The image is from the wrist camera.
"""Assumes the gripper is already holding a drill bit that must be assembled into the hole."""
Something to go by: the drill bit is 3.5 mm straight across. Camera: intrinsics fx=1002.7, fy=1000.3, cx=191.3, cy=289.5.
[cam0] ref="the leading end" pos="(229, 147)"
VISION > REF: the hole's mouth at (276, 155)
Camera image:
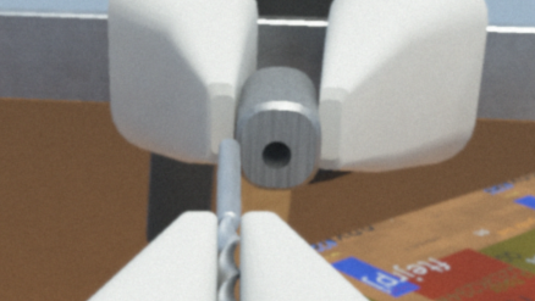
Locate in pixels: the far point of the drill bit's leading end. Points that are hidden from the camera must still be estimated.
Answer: (228, 157)

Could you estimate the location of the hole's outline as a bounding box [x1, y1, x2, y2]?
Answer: [262, 141, 291, 169]

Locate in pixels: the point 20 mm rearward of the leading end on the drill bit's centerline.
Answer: (228, 204)

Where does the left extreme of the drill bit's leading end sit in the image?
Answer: (218, 147)

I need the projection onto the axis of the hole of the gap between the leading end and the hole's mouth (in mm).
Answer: 0.8

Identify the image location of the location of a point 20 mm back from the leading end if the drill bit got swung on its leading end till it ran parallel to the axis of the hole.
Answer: (223, 191)

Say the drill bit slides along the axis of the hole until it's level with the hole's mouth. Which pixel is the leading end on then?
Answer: (229, 146)

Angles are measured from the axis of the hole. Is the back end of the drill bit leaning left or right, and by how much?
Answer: Right, 2°

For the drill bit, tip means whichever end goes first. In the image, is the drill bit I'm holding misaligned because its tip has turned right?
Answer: No

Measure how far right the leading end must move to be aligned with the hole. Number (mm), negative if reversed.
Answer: 7.7

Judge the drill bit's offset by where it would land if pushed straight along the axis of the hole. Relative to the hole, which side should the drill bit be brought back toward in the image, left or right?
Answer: Right

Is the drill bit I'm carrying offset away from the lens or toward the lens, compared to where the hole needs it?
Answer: It's offset toward the lens.

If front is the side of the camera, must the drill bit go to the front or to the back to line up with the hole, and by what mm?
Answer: To the back, 1.2 mm.

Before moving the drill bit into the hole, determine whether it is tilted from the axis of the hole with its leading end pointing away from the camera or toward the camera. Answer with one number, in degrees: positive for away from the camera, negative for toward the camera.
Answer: -6

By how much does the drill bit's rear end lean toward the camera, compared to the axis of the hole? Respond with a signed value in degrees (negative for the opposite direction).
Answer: -6
